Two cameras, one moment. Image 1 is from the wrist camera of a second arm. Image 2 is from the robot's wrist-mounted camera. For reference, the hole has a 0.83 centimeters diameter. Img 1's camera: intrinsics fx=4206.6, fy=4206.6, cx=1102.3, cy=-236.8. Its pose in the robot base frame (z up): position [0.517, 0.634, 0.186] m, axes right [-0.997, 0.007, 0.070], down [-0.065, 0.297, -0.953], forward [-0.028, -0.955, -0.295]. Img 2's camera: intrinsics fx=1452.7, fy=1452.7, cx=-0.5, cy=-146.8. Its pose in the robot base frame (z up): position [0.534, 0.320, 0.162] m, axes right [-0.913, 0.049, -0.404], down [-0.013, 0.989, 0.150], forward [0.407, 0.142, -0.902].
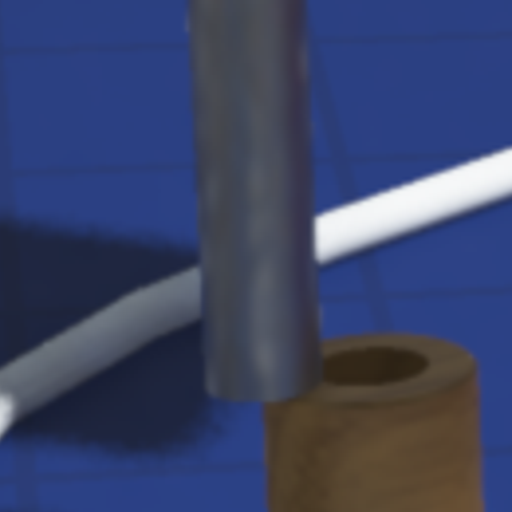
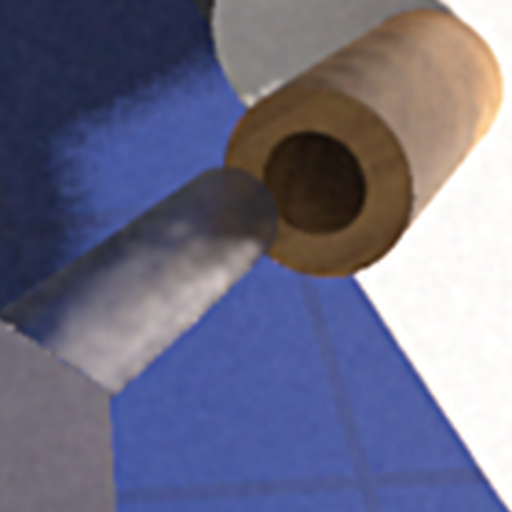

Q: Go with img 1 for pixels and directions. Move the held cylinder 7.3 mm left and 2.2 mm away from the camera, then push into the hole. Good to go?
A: No. That move goes the wrong way. Move the held cylinder 7.3 mm right and 2.2 mm away from the camera. Then slide it straight in.
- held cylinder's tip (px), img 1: (264, 382)
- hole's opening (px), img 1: (369, 366)
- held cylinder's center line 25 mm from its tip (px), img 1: (248, 36)
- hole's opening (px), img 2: (314, 183)
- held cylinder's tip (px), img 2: (229, 215)
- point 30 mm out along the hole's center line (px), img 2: (172, 308)
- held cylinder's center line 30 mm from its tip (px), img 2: (68, 346)
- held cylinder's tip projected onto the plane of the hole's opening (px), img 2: (230, 215)
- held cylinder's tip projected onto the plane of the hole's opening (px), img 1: (264, 384)
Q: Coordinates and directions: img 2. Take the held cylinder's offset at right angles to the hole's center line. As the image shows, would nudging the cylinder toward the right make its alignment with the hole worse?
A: No
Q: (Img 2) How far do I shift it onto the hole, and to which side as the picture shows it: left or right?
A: 6.8 mm to the right
